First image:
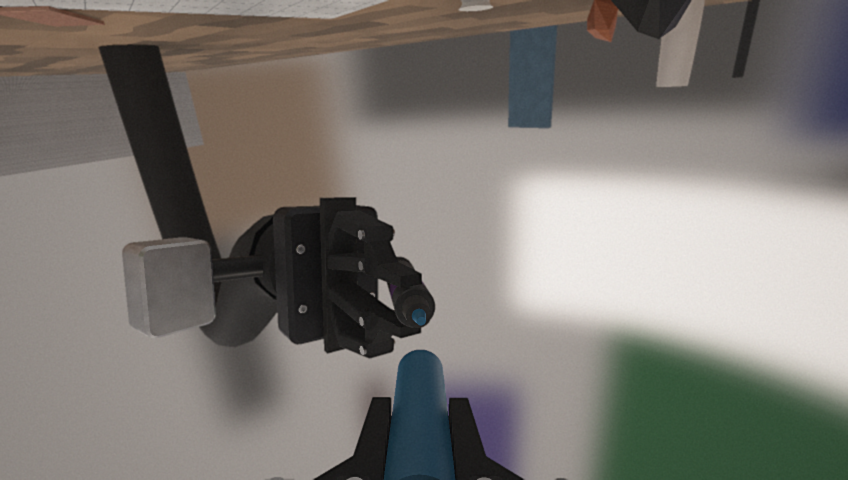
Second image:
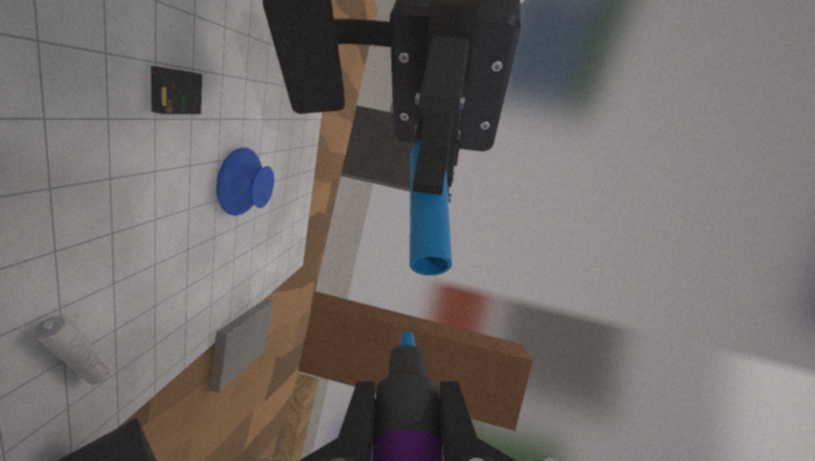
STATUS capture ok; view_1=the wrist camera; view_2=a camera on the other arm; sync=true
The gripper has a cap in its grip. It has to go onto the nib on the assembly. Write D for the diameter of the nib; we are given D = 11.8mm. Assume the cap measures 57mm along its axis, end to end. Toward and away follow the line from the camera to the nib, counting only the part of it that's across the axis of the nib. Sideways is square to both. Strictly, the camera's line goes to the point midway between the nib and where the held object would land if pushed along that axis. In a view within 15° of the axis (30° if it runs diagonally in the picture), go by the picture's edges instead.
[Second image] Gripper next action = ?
Tilt the cap's rear end 9° farther from the camera, pivoting on its leading end. Shift the cap 8.4 mm left and 3.8 mm farther from the camera. Then push it straight on.
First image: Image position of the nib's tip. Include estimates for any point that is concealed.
(421, 321)
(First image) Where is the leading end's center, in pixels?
(420, 370)
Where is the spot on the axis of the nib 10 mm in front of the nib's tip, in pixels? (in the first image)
(425, 330)
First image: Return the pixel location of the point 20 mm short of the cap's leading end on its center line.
(420, 403)
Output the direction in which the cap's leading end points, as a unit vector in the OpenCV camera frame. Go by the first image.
[-0.01, -0.15, 0.99]
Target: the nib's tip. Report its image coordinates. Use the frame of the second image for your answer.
(407, 334)
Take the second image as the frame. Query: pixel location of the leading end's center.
(430, 265)
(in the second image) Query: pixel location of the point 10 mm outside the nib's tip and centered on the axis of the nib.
(407, 307)
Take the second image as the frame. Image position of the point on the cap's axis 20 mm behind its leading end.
(429, 220)
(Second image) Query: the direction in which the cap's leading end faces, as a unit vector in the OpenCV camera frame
[-0.01, 0.81, -0.59]
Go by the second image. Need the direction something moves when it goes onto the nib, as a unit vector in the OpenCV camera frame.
[0.00, 0.71, -0.70]
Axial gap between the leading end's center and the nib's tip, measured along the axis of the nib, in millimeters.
24.7 mm
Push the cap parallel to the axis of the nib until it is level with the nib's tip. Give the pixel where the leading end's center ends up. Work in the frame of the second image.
(434, 327)
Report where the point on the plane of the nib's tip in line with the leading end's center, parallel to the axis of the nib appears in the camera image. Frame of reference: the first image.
(410, 341)
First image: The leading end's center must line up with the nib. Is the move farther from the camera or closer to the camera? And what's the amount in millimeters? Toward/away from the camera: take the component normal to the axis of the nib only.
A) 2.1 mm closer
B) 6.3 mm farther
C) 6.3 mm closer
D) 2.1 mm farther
C
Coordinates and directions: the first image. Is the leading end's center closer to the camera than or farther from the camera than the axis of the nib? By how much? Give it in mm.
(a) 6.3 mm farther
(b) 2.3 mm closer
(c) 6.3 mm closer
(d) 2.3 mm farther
a
